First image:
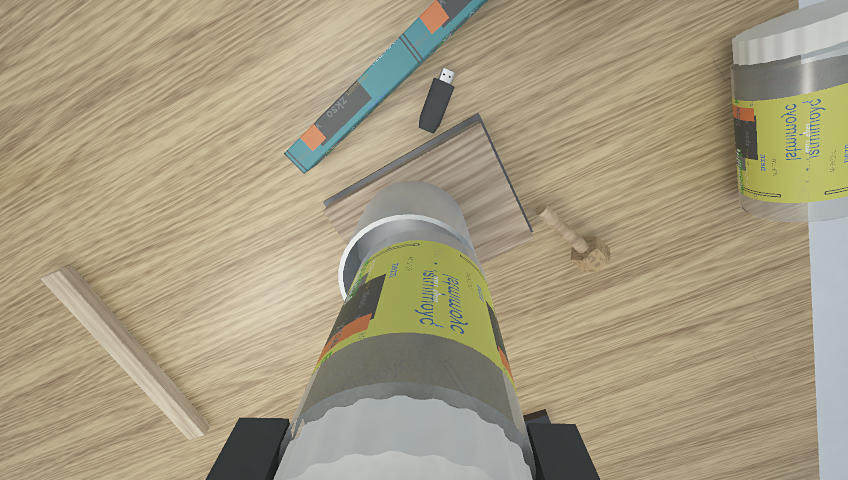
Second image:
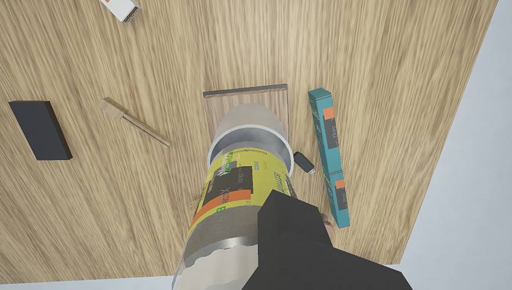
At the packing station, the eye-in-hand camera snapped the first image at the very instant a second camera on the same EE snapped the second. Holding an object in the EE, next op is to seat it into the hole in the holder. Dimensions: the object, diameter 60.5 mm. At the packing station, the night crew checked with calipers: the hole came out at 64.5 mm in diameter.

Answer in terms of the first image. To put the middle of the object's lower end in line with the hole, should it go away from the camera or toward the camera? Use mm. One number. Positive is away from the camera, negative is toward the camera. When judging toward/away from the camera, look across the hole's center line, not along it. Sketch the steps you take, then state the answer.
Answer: The first image: leading end at (421, 288), hole at (409, 281)
The second image: leading end at (248, 176), hole at (250, 165)
Let g be the gap along the axis, d the offset away from the first image's camera, and s the offset to the right in the first image
s ≈ 5.7 mm
In the first image it looks 2.9 mm out along the axis: 0.49 g + 0.87 d - 0.03 s = 2.9
In the second image it looks 8.4 mm out along the axis: 0.5 g - 0.37 d + 0.78 s = 8.4
Solving: g = 7.4 mm, d = -0.7 mm
Answer: +0.7

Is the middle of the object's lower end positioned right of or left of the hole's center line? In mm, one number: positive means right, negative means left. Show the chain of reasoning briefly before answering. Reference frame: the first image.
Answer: Leading end at (421, 288), hole at (409, 281)
Gap along the axis ≈ 7.4 mm
Pushed straight in, it lands at (421, 281)
Its miss has a component of 11.8 px right
Scale that way ≈ 2.06 px/mm
Offset = 11.8 / 2.06 = 5.7 mm
Answer: +5.7

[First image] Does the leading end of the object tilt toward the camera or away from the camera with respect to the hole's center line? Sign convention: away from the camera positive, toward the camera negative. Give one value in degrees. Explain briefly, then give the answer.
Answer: If it were straight, the object would be seen about 30° from end-on
It's seen about 30° from end-on
Its tail end leans 30 - 30 = 0°
Answer: 0

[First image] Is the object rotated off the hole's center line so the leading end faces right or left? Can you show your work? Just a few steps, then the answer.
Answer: Leading end at (421, 288)
50 mm back along its center line: (415, 363)
If it were straight, that would be at (420, 364)
The difference has a component of 5.2 px left
At about 2.96 px/mm, that's 5.2 / 2.96 = 1.8 mm
Its tail end leans asin(1.8 / 50) = 2° that way, so its leading end points right
Answer: Right
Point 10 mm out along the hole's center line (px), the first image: (408, 292)
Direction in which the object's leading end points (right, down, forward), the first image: [0.03, -0.40, 0.92]
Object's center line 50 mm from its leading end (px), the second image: (248, 222)
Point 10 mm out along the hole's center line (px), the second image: (250, 172)
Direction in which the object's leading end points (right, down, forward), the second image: [-0.05, -0.41, 0.91]
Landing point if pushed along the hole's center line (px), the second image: (248, 171)
